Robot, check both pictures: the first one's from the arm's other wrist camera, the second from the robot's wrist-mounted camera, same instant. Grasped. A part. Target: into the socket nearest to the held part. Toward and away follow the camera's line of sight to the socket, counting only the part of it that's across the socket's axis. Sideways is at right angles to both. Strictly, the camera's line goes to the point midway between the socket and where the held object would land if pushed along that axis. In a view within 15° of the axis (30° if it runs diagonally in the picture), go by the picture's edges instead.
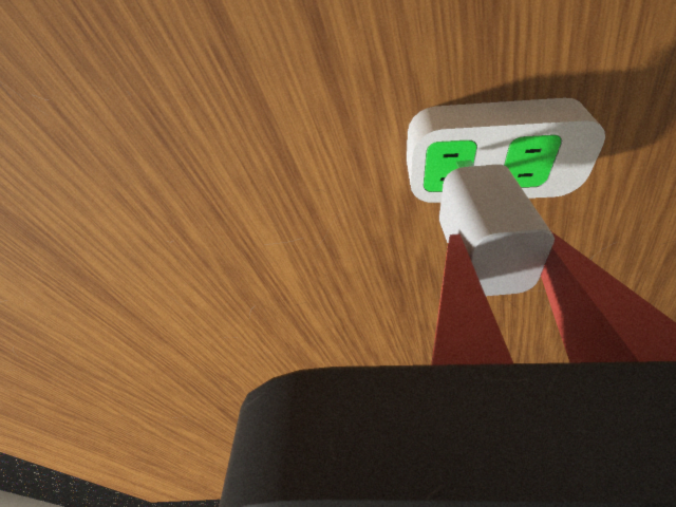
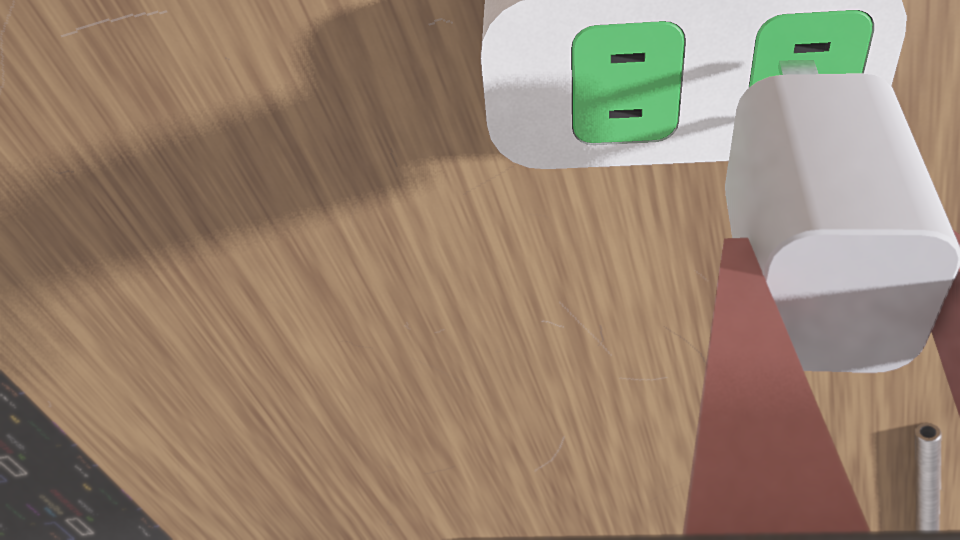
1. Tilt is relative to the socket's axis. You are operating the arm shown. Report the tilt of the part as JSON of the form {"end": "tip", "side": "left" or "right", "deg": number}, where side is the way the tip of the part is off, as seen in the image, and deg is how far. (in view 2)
{"end": "tip", "side": "right", "deg": 5}

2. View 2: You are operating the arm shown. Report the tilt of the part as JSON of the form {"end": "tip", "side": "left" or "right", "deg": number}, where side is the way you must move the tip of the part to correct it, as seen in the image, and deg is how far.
{"end": "tip", "side": "left", "deg": 5}

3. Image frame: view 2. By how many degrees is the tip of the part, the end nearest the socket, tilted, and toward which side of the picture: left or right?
5° to the right

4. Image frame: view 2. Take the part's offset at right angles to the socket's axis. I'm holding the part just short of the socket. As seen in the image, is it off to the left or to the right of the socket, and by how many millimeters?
To the left, 3.8 mm

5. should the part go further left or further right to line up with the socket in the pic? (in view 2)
further right

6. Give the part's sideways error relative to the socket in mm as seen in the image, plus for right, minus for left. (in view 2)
-3.8 mm
